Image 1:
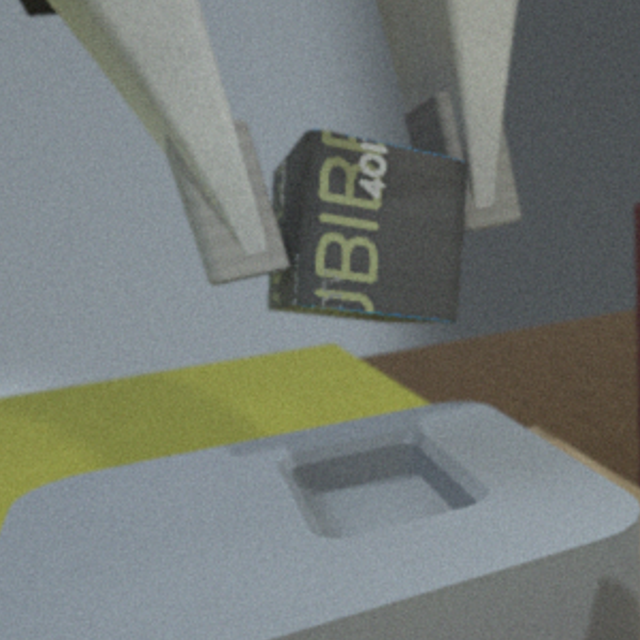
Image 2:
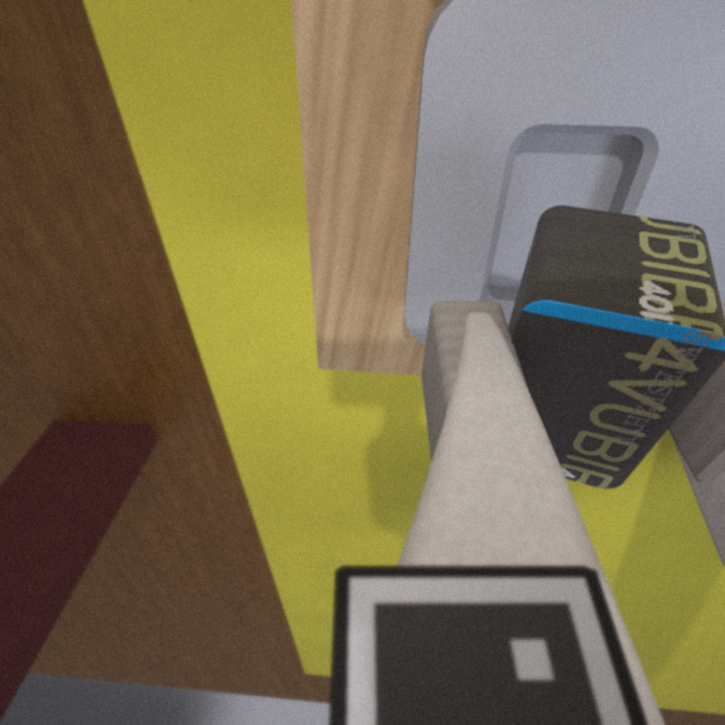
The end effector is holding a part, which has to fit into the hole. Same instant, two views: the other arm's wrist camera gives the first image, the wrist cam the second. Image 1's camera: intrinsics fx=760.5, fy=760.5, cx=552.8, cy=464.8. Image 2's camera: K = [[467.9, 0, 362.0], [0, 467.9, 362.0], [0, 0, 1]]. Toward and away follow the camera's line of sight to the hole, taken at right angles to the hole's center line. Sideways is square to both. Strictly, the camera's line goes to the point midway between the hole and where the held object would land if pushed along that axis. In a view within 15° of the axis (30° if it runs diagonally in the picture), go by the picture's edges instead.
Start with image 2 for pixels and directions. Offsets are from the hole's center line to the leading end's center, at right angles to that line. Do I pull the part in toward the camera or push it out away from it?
Pull it in toward the camera, 1.1 mm.
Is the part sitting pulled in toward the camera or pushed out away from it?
Pushed out away from the camera, 1.1 mm.
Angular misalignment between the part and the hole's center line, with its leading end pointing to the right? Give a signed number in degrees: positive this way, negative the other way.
17
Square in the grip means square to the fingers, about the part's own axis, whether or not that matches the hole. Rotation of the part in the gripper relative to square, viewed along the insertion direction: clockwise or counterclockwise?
Counterclockwise
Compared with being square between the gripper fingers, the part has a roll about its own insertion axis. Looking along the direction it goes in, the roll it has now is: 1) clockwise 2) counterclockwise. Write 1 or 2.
2
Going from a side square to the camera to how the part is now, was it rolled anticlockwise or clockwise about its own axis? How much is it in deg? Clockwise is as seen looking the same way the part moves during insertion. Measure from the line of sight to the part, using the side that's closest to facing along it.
Clockwise, 15 degrees
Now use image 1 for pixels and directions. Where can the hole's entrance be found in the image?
(376, 475)
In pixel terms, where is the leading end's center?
(355, 315)
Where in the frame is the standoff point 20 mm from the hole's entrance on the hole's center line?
(358, 365)
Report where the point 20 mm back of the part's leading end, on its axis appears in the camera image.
(362, 191)
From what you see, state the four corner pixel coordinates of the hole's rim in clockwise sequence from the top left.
(285, 458), (410, 431), (483, 497), (328, 536)
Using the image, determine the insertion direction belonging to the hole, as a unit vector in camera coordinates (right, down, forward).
[0.06, 0.93, 0.37]
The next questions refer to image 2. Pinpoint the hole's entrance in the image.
(559, 231)
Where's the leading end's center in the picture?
(584, 309)
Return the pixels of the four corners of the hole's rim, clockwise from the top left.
(522, 134), (653, 138), (589, 309), (486, 303)
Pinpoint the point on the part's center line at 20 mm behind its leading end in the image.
(579, 393)
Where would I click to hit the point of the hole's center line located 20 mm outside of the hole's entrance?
(583, 276)
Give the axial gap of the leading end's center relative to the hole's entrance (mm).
27.8 mm
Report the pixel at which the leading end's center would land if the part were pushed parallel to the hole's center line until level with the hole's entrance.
(550, 241)
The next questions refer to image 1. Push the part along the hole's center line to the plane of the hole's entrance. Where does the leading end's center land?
(379, 470)
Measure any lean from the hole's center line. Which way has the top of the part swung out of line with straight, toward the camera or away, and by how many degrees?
Away from the camera, 12°
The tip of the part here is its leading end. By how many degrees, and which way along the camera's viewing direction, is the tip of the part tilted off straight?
12° toward the camera
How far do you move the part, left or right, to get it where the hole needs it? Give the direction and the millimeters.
0.8 mm left
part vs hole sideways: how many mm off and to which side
0.8 mm, right
